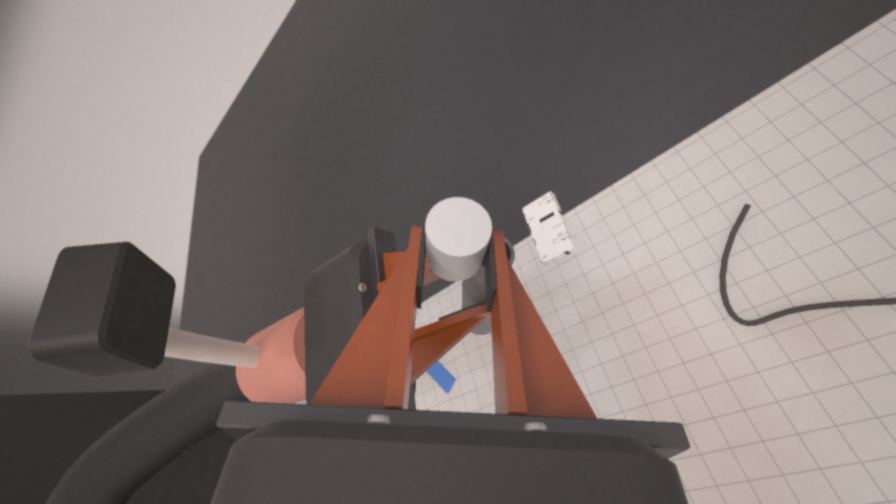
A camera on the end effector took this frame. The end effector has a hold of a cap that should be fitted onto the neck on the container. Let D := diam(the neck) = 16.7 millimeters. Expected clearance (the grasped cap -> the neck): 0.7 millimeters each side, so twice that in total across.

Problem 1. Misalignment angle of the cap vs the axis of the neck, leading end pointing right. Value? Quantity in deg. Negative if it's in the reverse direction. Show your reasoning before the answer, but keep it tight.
Leading end at (454, 254)
20 mm back along its center line: (457, 232)
If it were straight, that would be at (453, 232)
The difference has a component of 4.0 px right
At about 2.91 px/mm, that's 4.0 / 2.91 = 1.4 mm
Its back end leans asin(1.4 / 20) = 4° that way, so its leading end points left
=> -4
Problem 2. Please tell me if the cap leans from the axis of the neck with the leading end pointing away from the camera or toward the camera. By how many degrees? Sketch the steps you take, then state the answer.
If it were straight, the cap would be seen about 23° from end-on
It's seen about 23° from end-on
Its back end leans 23 - 23 = 0°
=> 0°
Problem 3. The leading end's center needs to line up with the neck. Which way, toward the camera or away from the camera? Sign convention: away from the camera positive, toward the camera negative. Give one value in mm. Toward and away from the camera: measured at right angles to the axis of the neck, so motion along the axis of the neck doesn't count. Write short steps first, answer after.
Leading end at (454, 254), neck at (493, 253)
Gap along the axis ≈ 1.4 mm
Pushed straight on, it lands at (454, 256)
Its miss has a component of 6.7 px toward the camera
Scale that way ≈ 2.34 px/mm
Offset = 6.7 / 2.34 = 2.9 mm
=> 2.9
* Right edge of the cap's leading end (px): (482, 258)
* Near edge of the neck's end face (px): (492, 273)
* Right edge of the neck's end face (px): (515, 255)
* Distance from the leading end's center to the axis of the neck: 15.6 mm
